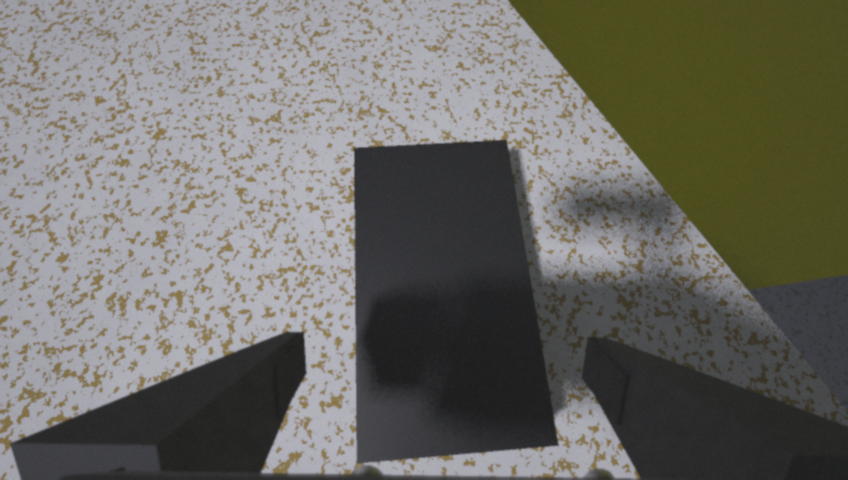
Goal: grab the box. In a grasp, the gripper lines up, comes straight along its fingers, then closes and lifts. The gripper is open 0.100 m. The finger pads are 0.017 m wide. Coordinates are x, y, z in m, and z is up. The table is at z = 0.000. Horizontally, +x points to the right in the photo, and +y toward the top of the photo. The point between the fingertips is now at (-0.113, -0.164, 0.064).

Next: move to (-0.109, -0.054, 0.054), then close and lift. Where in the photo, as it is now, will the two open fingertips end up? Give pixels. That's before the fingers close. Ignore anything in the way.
(344, 113) and (548, 119)

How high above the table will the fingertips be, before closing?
0.054 m

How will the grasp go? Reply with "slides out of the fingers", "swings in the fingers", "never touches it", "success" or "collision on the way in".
never touches it
